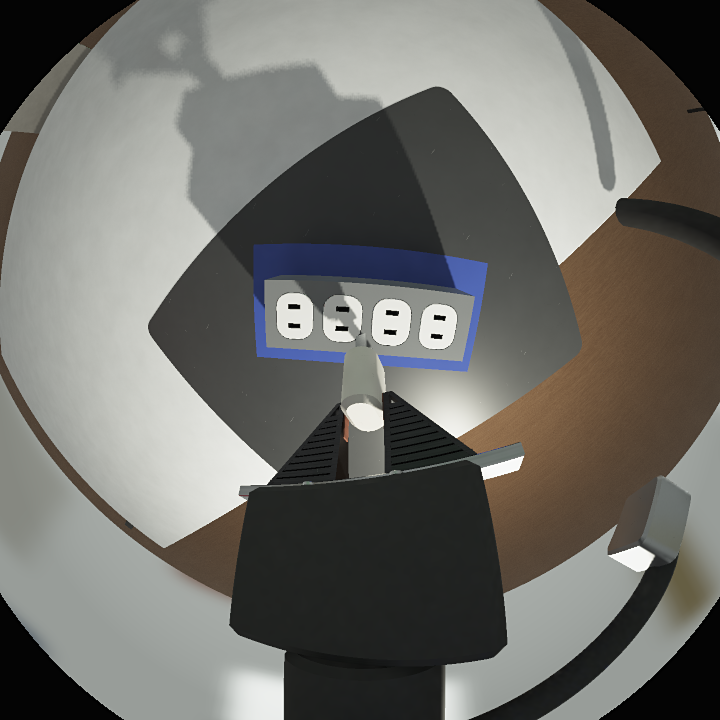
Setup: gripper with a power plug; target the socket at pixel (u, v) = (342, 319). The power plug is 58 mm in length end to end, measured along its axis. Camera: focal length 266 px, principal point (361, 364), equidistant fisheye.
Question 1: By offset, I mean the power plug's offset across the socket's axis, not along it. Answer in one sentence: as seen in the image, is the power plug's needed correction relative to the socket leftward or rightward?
Its needed correction is leftward.

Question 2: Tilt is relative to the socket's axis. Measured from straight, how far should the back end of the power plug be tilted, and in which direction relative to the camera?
19°, toward the camera

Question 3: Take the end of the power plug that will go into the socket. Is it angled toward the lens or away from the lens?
Toward the lens

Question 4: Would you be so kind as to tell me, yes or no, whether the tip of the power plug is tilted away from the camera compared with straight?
No

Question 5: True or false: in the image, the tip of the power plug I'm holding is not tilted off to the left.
False

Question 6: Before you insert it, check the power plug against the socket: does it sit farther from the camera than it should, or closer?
Farther

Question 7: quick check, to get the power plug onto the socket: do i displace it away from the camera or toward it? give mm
toward the camera, 13 mm

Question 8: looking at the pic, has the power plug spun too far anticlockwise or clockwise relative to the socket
anticlockwise
